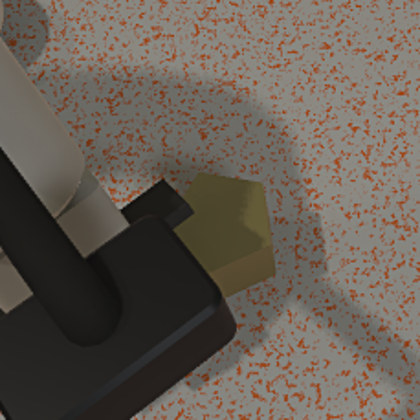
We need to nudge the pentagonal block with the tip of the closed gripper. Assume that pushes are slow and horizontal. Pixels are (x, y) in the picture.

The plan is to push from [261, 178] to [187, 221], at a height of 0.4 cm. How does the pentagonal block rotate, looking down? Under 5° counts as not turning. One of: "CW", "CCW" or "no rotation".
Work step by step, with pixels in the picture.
In the picture, it goes mostly left.
The center of mass is at [226, 235]. Projected to the push's height, it's at [230, 247].
The push's line passes above the center of mass.
Pushing left, above the center of mass, turns it counterclockwise.
Answer: CCW
